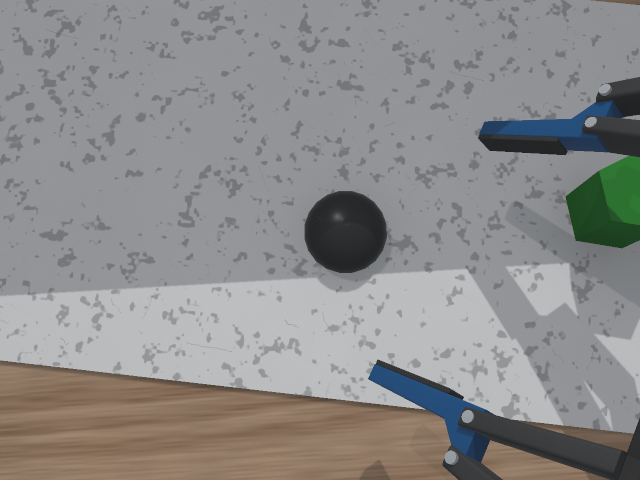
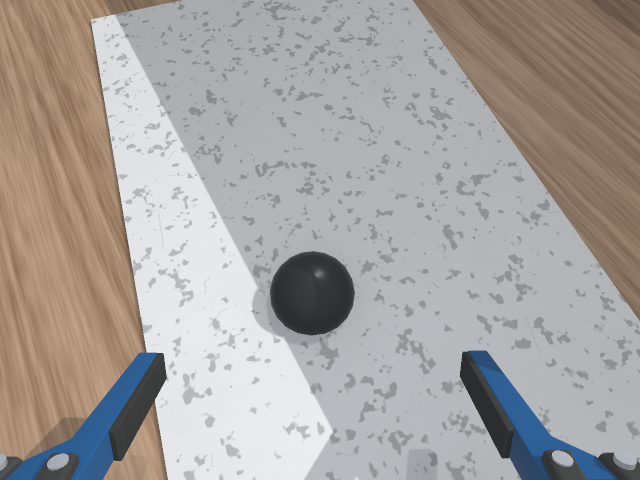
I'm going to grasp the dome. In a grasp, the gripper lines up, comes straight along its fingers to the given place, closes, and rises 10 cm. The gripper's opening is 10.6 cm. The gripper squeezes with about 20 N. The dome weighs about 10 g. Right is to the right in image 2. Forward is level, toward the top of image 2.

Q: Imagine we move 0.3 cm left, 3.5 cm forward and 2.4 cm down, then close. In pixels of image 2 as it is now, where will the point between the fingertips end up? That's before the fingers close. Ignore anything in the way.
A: [308, 294]

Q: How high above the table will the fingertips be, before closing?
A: 1.4 cm

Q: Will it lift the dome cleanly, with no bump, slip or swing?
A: No.
